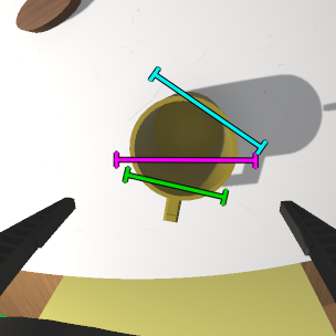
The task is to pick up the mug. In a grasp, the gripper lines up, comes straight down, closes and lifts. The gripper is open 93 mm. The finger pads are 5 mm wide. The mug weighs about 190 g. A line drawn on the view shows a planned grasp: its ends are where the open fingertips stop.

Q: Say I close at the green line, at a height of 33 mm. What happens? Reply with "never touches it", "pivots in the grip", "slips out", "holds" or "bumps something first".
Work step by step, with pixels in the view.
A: Open fingertips: (126, 174) and (224, 197)
Way in: clear.
The fingers overlap it by 36 mm from their tips.
Width at the pads: 11 mm
Once gripped, the pads press on it head-on.
Weight: about 190 g
Center of mass: (184, 143), 42 mm horizontally from the middle of where it's gripped
The pads can hold that.
Answer: holds
